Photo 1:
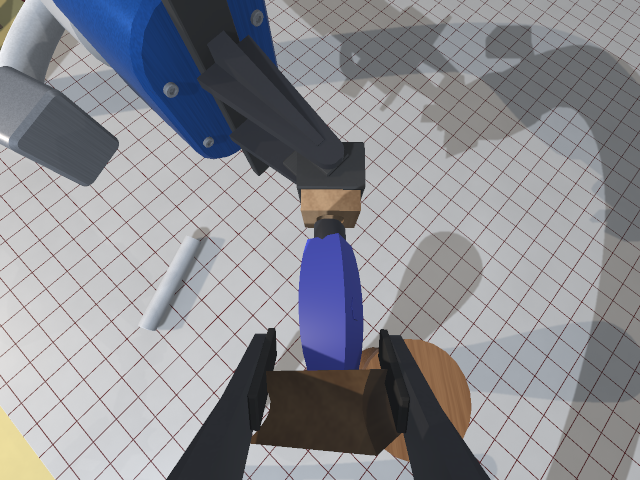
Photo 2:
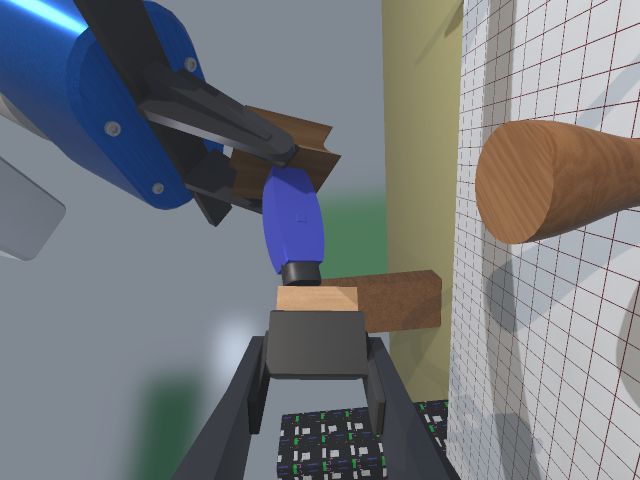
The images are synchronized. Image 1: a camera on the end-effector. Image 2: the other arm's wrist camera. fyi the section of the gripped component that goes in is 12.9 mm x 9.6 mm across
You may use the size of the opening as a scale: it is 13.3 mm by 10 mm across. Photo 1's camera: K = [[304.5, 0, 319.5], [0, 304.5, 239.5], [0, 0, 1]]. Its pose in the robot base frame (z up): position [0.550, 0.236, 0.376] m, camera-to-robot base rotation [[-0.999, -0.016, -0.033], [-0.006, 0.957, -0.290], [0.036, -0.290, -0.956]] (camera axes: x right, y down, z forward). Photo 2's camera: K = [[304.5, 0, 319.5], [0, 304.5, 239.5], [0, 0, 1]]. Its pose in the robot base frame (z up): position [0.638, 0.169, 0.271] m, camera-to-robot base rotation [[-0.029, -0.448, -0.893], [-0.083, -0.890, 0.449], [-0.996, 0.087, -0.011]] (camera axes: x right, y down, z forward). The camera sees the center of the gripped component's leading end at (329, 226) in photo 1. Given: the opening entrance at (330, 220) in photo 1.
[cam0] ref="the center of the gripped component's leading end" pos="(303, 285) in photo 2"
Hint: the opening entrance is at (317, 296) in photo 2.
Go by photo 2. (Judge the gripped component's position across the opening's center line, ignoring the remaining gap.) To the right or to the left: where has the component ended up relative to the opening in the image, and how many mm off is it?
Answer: To the left, 4.6 mm
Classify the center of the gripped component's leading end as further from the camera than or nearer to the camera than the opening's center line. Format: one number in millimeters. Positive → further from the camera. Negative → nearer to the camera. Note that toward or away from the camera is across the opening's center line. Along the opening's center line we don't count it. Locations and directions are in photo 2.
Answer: -0.1
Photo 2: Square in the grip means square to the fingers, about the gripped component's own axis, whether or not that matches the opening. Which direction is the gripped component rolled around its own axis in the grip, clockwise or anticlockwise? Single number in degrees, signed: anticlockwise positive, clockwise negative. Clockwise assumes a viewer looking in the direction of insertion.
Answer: 24
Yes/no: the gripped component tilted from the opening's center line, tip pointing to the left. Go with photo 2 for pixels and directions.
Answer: No
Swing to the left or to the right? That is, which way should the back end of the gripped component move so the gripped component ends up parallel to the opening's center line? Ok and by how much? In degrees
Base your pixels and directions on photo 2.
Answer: 11° right
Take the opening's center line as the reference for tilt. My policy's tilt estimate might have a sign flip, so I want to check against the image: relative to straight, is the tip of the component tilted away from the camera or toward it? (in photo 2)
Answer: The tip is tilted toward the camera.
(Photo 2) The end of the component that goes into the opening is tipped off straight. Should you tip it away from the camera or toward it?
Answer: away
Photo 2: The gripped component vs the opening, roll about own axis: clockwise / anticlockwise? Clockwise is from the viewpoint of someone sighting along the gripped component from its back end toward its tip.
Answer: Anticlockwise
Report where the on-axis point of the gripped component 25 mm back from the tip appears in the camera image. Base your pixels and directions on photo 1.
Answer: (331, 298)
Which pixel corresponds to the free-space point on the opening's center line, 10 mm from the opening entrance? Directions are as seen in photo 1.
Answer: (330, 247)
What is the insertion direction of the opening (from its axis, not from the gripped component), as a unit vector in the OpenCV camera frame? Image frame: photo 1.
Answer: [0.01, -0.98, 0.20]
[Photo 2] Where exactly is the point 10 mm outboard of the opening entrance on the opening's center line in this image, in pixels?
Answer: (317, 266)
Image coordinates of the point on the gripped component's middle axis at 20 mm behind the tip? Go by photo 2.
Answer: (293, 232)
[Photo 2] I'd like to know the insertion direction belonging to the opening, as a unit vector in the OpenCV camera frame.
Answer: [-0.01, 0.89, -0.45]
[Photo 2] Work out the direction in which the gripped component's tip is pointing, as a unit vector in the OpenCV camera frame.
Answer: [0.19, 0.87, -0.46]
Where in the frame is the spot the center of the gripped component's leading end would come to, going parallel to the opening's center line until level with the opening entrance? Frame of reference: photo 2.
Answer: (302, 295)
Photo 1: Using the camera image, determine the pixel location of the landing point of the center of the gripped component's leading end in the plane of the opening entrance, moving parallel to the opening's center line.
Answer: (329, 216)
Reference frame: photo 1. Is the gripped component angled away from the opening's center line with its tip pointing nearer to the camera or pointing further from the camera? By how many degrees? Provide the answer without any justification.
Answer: 11° further
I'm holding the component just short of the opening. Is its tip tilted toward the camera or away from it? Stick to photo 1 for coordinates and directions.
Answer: Away from the camera.
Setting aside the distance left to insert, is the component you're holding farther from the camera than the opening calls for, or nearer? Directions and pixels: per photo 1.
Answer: Nearer
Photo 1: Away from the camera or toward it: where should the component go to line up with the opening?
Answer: Away from it
